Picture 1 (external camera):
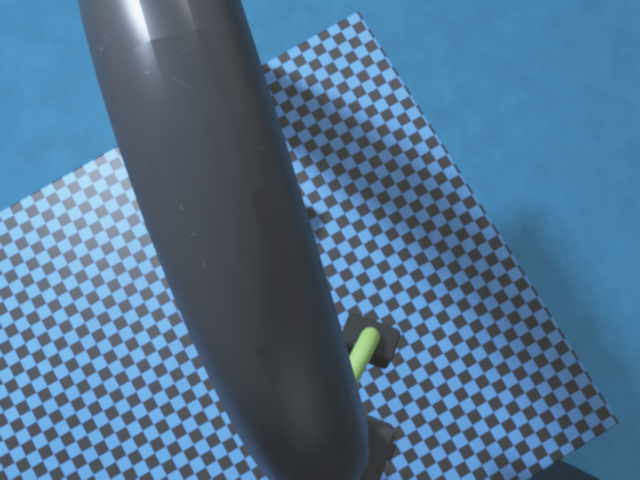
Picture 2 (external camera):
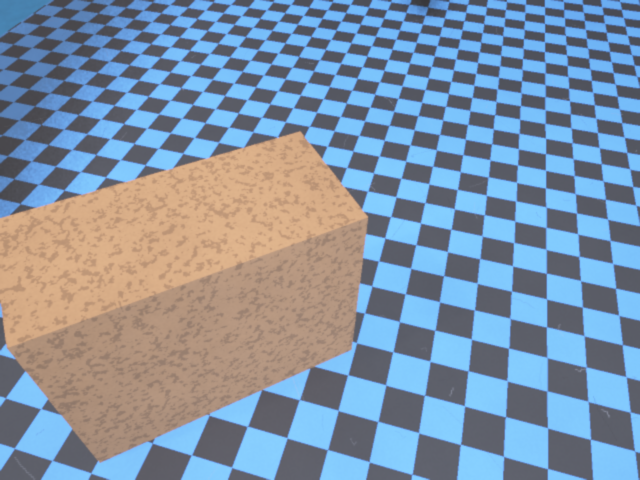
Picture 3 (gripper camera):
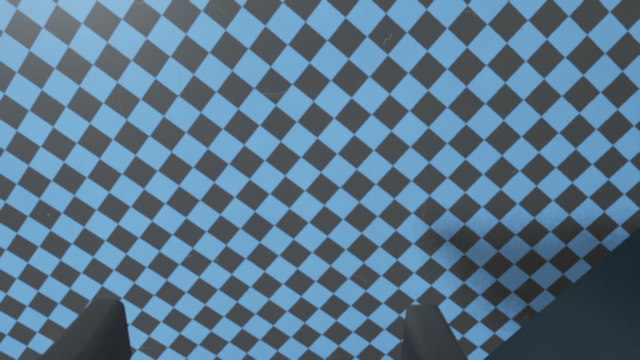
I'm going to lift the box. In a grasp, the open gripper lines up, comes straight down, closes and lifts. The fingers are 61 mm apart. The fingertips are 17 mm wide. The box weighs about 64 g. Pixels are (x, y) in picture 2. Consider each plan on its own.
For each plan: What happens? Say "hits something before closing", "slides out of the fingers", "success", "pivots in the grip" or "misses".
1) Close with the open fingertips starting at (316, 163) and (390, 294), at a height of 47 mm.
slides out of the fingers
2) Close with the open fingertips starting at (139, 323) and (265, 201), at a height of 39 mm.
hits something before closing
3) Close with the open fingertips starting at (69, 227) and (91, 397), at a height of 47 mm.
success
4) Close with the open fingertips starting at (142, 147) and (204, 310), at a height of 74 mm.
misses
